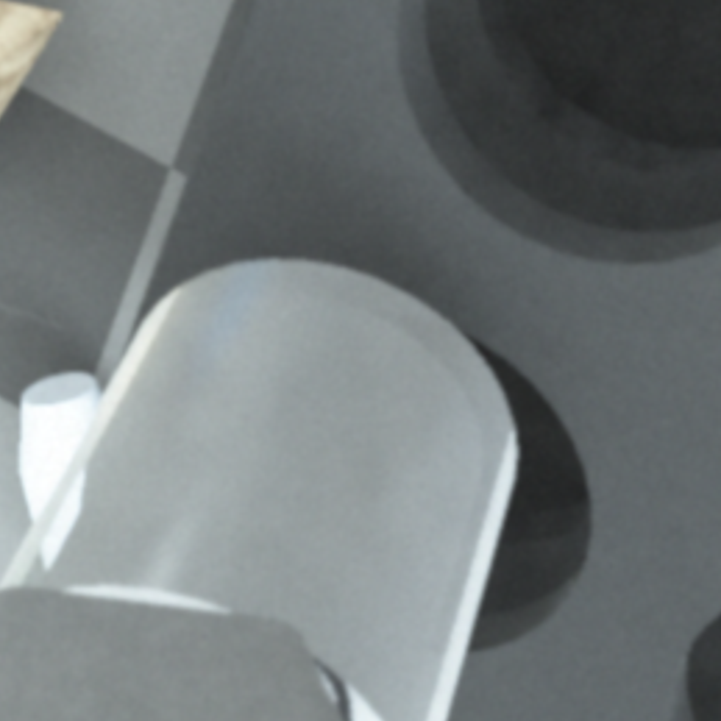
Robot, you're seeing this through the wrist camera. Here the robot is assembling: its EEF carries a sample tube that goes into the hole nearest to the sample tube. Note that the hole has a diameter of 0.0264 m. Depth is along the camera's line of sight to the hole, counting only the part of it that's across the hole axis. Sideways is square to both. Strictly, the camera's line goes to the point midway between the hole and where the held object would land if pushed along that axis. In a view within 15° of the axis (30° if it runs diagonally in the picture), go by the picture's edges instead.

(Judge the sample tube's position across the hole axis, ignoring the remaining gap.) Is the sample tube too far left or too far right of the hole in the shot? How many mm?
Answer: Left, 7 mm
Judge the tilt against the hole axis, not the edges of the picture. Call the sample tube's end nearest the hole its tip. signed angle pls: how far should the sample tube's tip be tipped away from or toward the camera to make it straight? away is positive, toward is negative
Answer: +4.9°
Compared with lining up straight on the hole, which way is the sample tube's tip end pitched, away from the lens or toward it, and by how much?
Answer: Toward the lens, 4.9°
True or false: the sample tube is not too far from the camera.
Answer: True
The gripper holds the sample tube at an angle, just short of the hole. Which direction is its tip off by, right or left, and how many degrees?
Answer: Left, 11.3 degrees
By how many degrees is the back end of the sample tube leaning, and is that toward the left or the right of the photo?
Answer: 11.3°, toward the right.
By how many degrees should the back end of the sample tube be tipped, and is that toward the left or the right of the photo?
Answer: 11.3°, toward the left.
